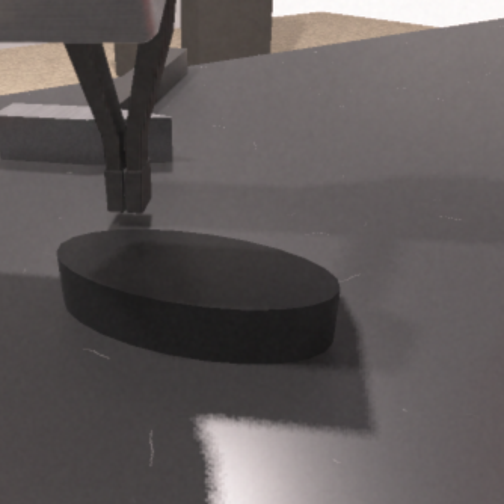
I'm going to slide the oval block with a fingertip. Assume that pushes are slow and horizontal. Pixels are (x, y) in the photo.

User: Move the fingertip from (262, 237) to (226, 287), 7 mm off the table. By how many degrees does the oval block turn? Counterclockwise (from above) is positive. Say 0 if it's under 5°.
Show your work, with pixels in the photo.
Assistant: In the photo, it goes mostly down.
The center of mass is at (190, 290). Projected to the push's height, it's at (190, 296).
The push's line passes right of the center of mass.
Pushing down, right of the center of mass, turns it clockwise.
Answer: -13
